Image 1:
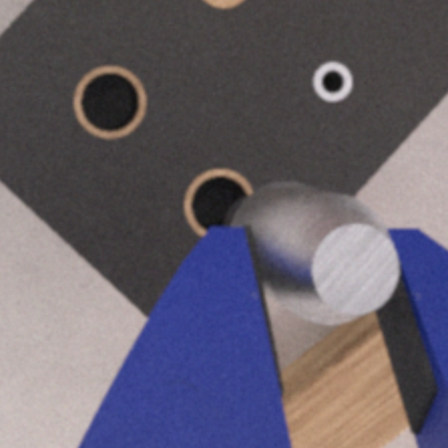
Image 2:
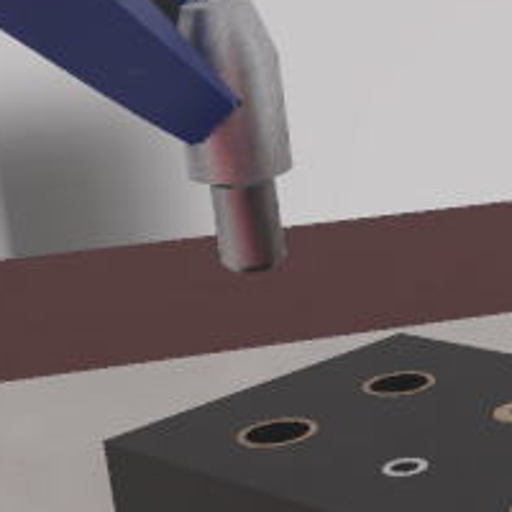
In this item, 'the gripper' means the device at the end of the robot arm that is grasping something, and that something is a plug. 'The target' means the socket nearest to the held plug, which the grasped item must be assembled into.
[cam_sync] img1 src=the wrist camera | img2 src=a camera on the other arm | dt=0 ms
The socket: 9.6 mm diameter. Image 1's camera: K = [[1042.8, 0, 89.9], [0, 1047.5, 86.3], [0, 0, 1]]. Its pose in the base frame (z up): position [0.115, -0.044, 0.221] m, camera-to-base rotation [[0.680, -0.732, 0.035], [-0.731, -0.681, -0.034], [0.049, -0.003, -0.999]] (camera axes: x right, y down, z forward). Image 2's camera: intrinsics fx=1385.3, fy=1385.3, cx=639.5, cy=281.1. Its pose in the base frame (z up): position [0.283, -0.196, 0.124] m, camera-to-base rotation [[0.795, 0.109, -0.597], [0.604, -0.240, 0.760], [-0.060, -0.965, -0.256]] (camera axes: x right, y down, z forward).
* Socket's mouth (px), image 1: (220, 205)
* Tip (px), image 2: (254, 265)

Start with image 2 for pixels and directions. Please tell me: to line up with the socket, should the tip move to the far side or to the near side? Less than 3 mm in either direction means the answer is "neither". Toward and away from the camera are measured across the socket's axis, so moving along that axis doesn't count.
neither

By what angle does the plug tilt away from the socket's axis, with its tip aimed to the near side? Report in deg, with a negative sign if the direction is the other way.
-5

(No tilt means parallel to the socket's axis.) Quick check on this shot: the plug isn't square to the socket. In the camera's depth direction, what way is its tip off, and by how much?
Away from the camera, 5°
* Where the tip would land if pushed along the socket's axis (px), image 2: (277, 432)
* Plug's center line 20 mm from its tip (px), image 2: (234, 128)
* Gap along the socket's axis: 25.4 mm
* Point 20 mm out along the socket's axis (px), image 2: (259, 302)
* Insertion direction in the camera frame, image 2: [0.06, 0.96, 0.26]
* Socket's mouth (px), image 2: (277, 432)
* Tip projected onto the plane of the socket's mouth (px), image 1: (220, 205)
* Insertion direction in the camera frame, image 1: [-0.05, 0.00, 1.00]
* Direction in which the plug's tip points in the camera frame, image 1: [-0.13, 0.01, 0.99]
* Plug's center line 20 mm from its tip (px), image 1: (300, 246)
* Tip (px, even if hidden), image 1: (252, 225)

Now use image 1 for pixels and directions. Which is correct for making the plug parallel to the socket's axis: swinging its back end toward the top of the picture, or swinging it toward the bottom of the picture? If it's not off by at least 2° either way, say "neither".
neither
